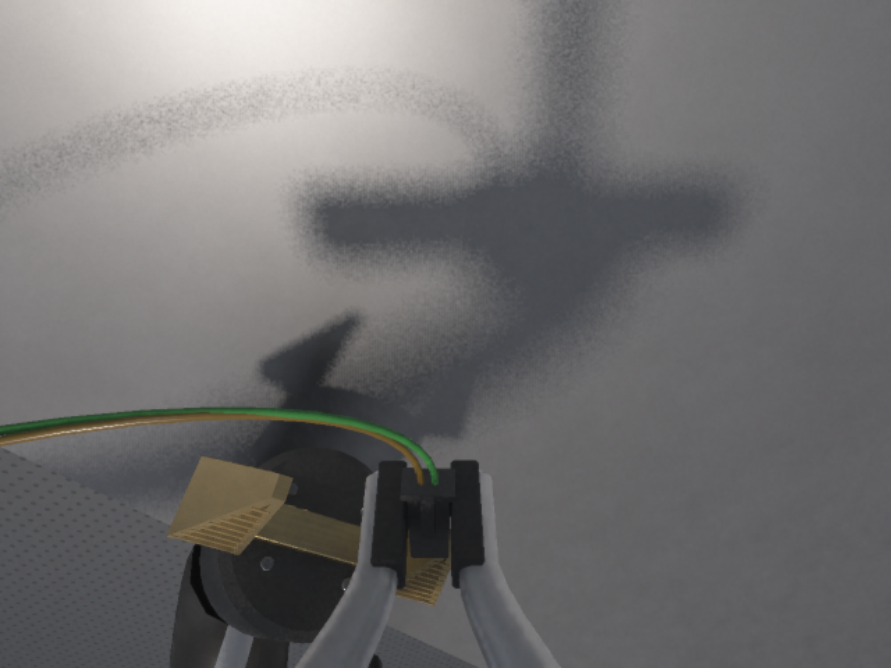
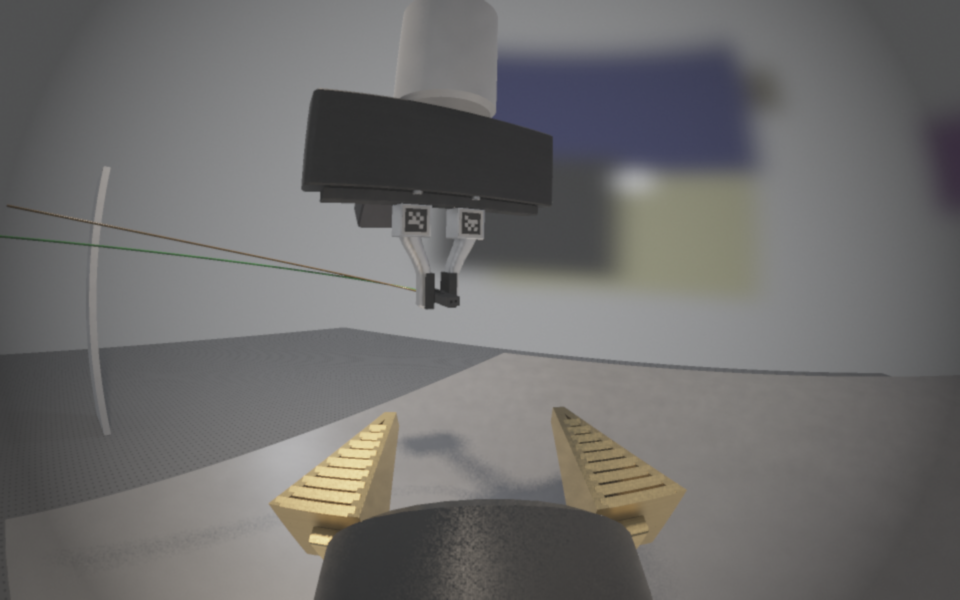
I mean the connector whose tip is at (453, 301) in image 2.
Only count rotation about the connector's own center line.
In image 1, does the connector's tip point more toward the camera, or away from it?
Away
